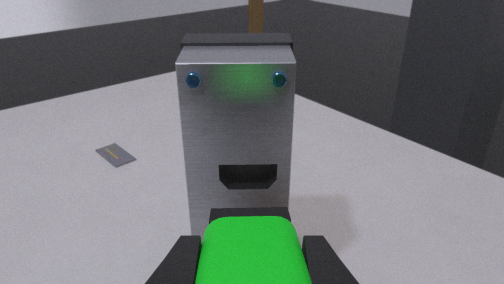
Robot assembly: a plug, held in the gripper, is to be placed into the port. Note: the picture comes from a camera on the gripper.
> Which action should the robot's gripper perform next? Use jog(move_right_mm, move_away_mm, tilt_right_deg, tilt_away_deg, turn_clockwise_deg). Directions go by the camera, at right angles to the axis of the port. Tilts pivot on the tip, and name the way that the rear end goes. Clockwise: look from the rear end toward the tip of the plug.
jog(-0.2, 9.5, -1, 14, 0)

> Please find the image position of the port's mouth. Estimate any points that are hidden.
(248, 177)

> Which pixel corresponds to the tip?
(249, 224)

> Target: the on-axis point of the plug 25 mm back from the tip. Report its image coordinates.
(252, 275)

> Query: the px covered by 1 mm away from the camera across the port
2.3

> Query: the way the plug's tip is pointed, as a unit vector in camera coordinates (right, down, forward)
[-0.03, -0.24, 0.97]

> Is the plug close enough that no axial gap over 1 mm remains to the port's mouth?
No

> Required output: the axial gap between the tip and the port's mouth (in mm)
38.6 mm

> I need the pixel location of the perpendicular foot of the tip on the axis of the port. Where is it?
(249, 250)

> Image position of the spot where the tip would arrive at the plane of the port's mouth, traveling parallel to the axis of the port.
(248, 155)
